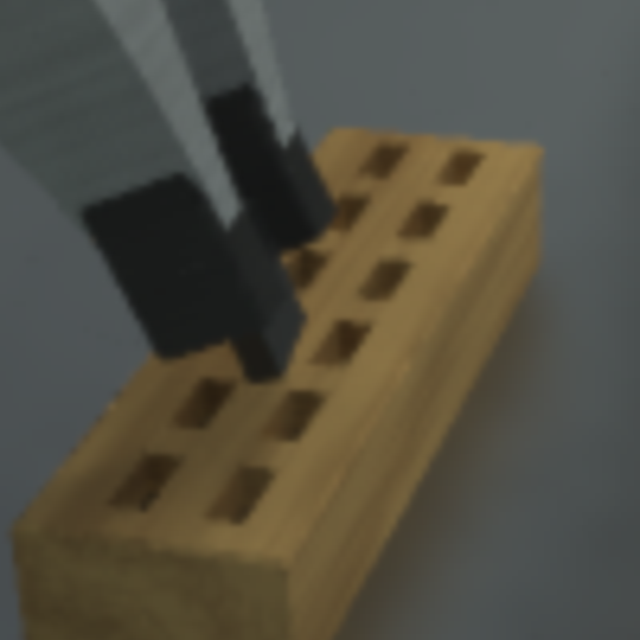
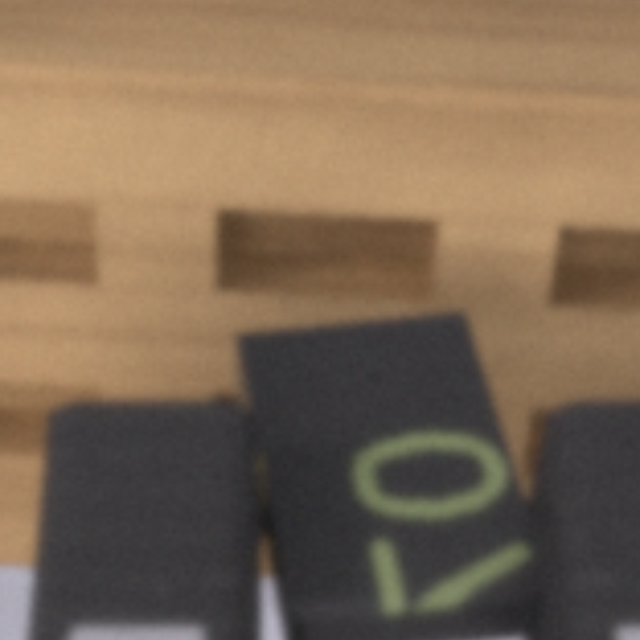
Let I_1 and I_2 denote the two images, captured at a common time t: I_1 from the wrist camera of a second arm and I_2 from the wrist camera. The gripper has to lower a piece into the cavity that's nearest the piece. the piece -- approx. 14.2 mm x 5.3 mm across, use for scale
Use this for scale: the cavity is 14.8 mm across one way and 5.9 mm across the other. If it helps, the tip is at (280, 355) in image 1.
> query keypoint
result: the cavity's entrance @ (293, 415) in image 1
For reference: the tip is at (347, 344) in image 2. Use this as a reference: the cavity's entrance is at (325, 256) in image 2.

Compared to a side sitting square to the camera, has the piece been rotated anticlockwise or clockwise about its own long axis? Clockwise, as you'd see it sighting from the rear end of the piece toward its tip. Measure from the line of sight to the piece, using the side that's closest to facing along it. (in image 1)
clockwise

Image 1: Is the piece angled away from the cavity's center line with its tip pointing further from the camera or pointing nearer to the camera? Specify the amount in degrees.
4.9° further

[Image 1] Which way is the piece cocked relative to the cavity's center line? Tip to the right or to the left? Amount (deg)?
17.9° right

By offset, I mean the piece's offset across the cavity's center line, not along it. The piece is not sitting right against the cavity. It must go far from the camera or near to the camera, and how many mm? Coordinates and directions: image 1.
Far from the camera, by 0.9 mm.

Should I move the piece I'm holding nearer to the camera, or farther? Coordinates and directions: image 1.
I should move it farther.

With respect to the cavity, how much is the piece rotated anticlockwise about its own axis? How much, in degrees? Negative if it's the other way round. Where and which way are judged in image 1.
3.0
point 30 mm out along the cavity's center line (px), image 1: (284, 222)
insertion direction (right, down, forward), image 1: [0.02, 0.85, 0.52]
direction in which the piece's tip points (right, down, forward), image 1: [0.32, 0.75, 0.57]
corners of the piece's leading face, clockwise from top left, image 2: (246, 332), (448, 312), (443, 356), (246, 376)
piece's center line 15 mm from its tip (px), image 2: (393, 528)
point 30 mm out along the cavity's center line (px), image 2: (327, 506)
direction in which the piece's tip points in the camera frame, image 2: [-0.16, -0.78, 0.60]
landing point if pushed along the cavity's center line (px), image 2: (345, 272)
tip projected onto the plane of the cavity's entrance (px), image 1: (283, 418)
